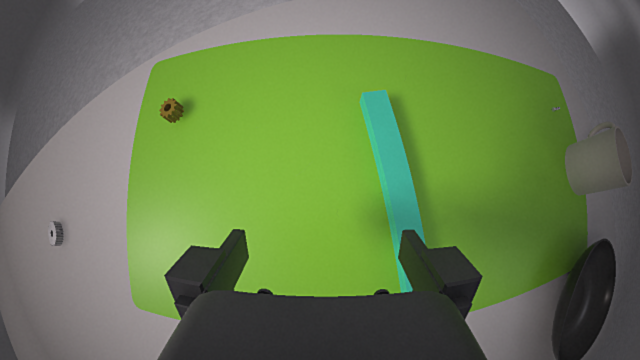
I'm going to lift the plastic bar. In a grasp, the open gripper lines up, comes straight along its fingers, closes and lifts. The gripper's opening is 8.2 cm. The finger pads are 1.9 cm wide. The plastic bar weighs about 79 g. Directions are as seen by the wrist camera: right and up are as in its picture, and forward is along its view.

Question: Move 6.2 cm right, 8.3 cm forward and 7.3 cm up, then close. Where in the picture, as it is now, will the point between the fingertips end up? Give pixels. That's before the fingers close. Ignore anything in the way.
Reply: (390, 137)

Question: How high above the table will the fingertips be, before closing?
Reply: 1.3 cm

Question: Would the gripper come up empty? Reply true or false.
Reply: false

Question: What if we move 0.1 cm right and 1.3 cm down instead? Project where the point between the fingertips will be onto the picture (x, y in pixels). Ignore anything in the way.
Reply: (325, 268)

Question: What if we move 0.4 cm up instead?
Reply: (323, 238)
